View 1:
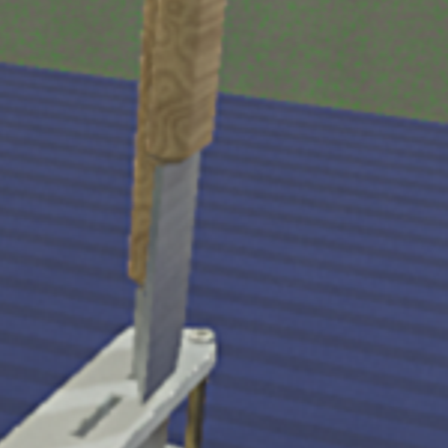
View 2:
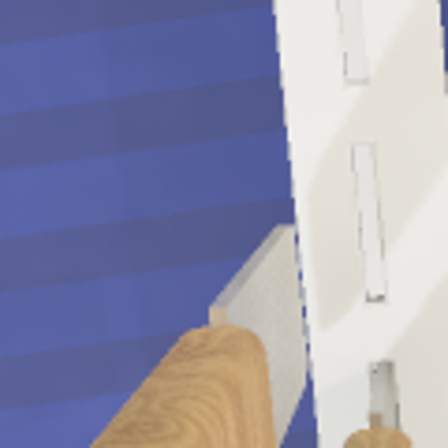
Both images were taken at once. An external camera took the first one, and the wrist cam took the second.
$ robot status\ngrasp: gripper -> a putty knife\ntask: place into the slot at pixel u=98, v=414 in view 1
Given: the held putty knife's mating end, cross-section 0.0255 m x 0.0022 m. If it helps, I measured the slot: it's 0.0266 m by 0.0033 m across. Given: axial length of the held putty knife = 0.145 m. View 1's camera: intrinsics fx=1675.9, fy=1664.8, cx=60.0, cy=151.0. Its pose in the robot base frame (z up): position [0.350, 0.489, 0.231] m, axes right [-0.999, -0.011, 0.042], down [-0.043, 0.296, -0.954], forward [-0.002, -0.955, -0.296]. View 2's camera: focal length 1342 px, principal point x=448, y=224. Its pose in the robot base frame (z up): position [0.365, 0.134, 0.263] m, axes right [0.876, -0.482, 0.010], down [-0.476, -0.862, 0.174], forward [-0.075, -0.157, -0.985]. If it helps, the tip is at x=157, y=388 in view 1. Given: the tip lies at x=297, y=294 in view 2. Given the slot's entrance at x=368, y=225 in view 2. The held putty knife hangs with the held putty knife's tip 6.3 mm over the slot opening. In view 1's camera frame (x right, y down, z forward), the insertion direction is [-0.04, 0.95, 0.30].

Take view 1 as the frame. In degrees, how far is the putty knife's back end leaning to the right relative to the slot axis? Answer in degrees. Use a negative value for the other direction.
1
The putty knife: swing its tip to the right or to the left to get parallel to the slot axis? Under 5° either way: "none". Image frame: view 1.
none
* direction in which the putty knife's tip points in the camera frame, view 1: [-0.06, 0.95, 0.31]
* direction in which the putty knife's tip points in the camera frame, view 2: [0.02, -0.17, 0.99]
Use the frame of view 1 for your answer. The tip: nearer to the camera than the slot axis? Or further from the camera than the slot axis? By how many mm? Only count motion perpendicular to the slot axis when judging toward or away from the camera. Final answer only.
4 mm further
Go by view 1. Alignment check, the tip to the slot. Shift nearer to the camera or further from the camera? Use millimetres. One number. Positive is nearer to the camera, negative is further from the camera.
4
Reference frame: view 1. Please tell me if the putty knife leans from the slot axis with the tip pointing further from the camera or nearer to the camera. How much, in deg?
1° further
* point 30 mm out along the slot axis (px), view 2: x=358, y=261
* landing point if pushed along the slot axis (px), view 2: x=301, y=285
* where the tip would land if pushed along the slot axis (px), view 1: x=156, y=410
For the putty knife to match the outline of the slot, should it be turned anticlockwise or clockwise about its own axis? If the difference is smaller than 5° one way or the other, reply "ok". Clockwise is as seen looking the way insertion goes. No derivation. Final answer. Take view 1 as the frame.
ok
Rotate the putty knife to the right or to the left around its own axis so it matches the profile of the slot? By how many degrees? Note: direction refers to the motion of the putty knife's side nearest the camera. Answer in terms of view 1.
0°
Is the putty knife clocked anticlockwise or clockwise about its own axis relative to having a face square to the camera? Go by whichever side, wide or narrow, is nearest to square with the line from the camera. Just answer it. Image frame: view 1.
clockwise
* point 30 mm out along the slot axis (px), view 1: x=103, y=304
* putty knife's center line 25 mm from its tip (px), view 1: x=165, y=297
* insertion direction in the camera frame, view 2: [-0.01, -0.17, 0.98]
